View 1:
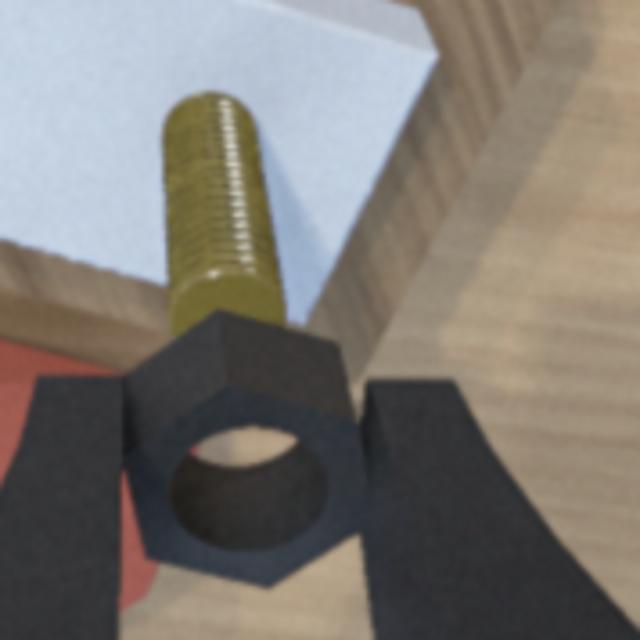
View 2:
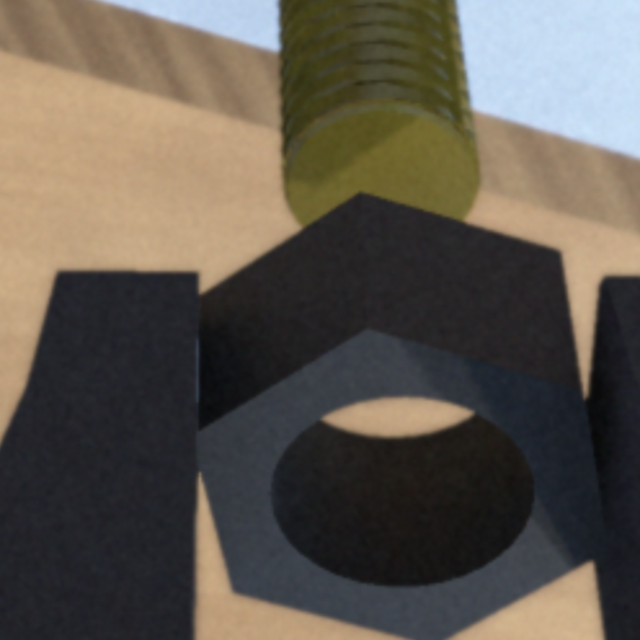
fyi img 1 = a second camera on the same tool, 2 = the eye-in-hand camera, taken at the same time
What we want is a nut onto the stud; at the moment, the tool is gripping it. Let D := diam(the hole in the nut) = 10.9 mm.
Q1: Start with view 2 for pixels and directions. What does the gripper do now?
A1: It's lined up and straight, so slide it straight on.
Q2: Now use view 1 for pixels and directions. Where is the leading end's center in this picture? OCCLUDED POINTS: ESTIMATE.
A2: (238, 407)
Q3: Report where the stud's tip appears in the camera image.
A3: (228, 320)
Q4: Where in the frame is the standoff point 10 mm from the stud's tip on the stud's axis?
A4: (237, 405)
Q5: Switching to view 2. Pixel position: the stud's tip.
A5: (381, 185)
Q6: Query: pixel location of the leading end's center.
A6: (393, 346)
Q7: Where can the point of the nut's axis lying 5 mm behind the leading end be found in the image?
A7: (398, 431)
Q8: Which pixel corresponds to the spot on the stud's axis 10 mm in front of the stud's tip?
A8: (392, 330)
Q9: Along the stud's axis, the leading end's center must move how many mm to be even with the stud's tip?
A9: 11 mm
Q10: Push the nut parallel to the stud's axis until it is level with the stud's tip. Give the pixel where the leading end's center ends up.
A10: (381, 192)
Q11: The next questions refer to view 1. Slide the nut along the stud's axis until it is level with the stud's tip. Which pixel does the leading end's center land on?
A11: (228, 316)
